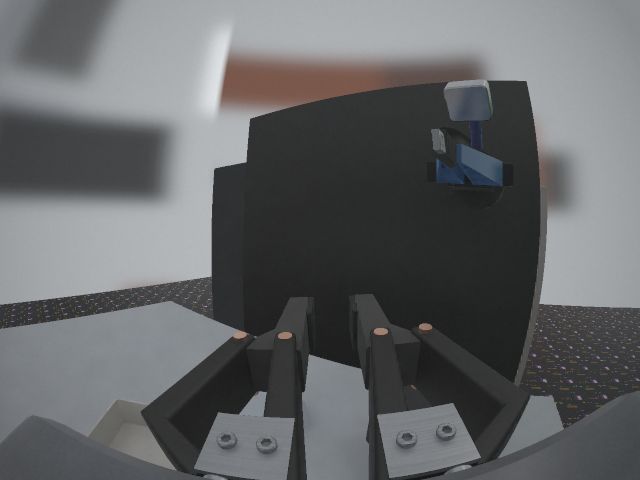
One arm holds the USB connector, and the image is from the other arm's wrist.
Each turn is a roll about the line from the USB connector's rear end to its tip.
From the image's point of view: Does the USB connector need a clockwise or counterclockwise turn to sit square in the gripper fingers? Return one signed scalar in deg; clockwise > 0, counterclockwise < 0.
7

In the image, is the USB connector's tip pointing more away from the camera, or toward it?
Toward
